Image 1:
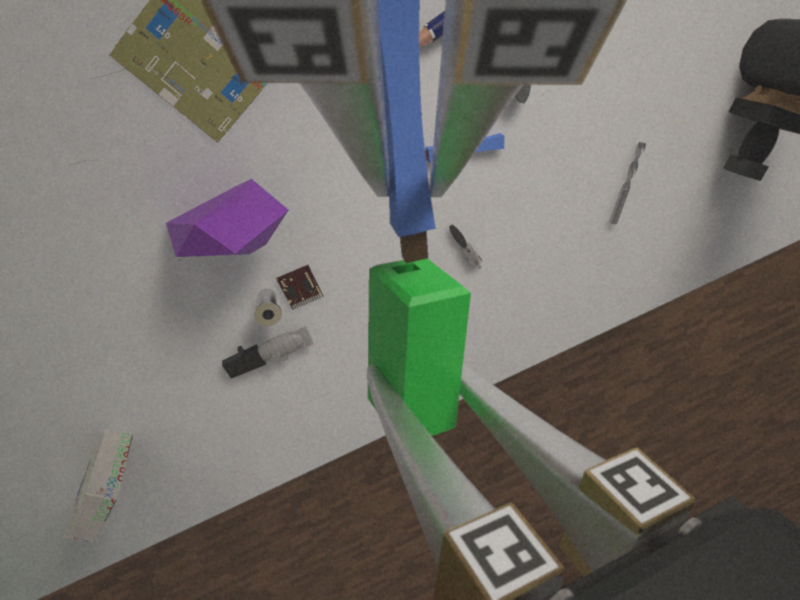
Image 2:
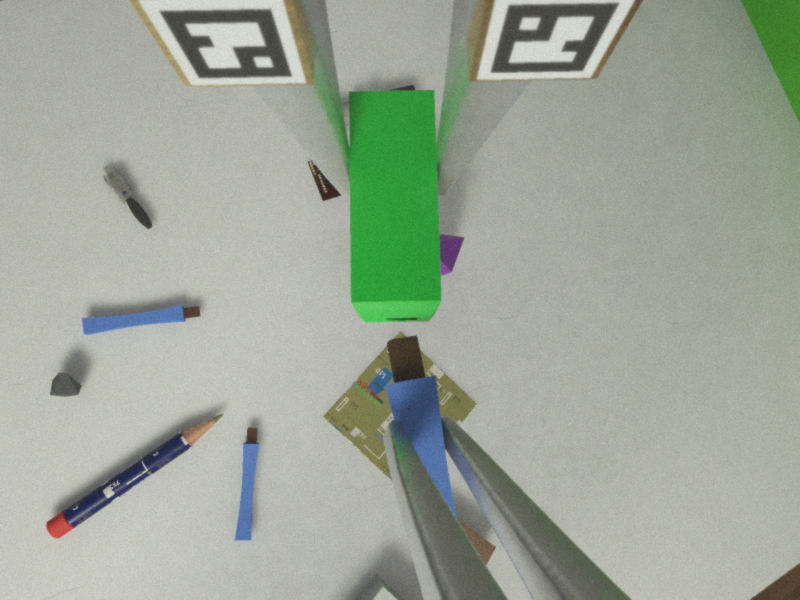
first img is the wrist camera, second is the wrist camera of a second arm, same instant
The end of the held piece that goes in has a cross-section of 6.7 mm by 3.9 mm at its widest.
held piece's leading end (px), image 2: x=401, y=338
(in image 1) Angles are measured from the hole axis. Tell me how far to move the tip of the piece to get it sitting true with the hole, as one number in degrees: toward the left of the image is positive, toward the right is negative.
7.0°
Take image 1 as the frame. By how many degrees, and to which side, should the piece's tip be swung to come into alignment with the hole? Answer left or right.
7.0 degrees, left
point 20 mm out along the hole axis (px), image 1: x=409, y=202
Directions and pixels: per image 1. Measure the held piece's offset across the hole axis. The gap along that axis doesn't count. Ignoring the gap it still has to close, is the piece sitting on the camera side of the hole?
Yes
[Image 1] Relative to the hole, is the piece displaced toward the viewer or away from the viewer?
Toward the viewer
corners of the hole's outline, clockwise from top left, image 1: x=390, y=267, x=413, y=262, x=421, y=269, x=398, y=274
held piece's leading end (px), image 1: x=415, y=258
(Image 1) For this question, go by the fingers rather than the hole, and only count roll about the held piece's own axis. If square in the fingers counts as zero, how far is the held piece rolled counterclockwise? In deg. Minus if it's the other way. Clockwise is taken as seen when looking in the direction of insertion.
17.3
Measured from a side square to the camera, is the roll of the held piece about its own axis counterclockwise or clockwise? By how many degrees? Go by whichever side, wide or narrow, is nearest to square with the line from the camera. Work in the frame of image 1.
counterclockwise, 14.9°
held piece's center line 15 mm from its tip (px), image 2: x=413, y=402
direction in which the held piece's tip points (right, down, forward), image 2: [-0.19, -0.96, 0.20]
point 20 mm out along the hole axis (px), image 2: x=403, y=401
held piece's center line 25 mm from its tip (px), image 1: x=407, y=173
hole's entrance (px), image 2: x=401, y=319
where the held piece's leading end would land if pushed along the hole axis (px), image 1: x=414, y=274
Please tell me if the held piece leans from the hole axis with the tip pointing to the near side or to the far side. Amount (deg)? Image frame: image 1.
far side, 7.1°
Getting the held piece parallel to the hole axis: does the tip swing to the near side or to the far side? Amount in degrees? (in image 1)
near side, 7.1°
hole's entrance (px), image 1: x=406, y=268
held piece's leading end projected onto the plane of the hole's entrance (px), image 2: x=401, y=316
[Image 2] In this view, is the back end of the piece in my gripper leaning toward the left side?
No
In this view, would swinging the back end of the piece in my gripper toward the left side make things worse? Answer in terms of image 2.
No
